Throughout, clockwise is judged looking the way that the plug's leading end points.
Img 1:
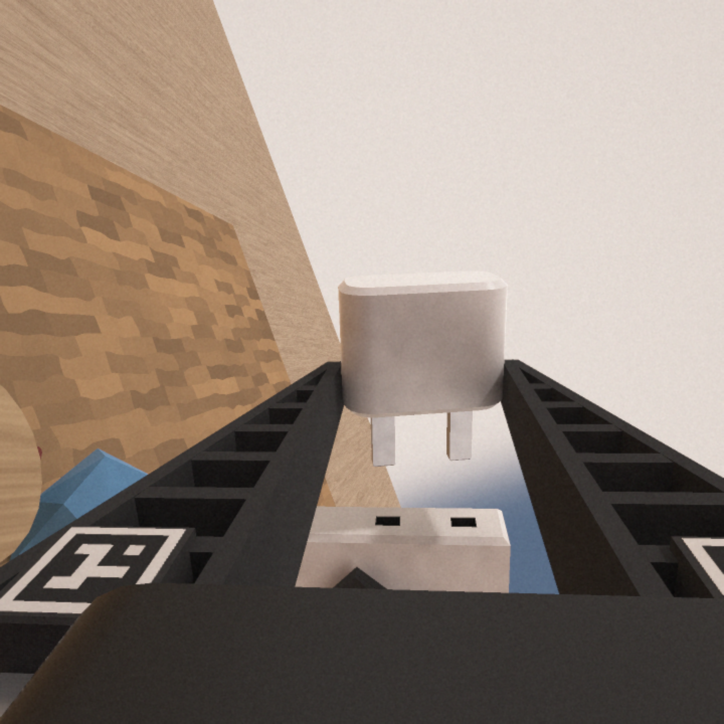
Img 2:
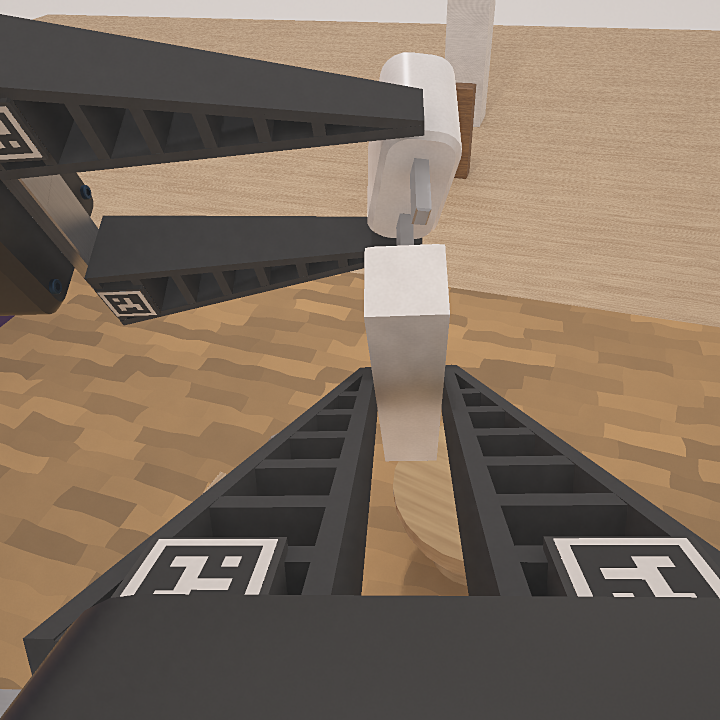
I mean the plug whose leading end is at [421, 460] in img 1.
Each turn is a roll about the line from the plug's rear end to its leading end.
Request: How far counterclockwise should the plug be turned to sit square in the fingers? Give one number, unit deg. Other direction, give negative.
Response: -11.6

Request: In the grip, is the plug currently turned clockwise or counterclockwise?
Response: Counterclockwise
